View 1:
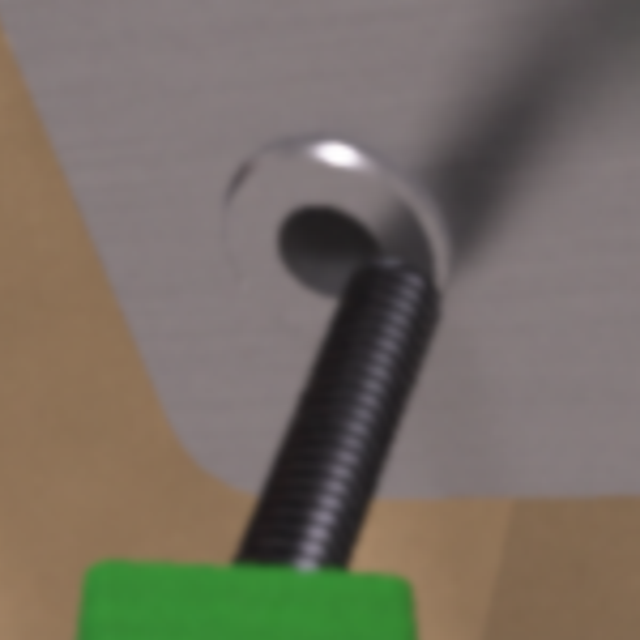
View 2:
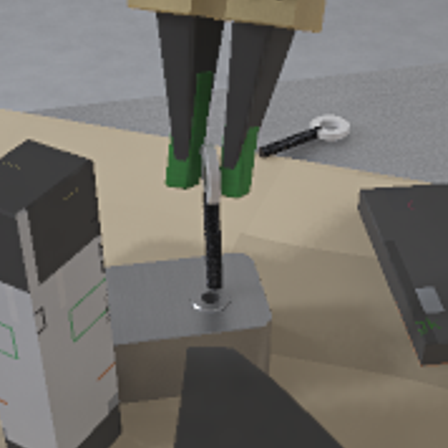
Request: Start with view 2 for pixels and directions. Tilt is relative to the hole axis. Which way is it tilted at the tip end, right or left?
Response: right
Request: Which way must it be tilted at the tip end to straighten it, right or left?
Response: left
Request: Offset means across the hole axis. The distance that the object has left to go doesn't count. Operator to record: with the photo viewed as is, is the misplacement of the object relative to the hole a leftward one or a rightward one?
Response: Rightward
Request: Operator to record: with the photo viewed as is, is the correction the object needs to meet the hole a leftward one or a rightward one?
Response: Leftward
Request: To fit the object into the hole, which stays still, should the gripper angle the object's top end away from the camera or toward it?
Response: Angle the top end 7 degrees toward the camera.
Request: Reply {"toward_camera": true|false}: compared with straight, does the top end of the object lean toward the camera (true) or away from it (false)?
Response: {"toward_camera": false}
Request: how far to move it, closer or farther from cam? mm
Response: closer, 3.6 mm
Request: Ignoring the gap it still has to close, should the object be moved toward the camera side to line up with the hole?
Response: Yes
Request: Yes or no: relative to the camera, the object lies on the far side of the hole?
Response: Yes
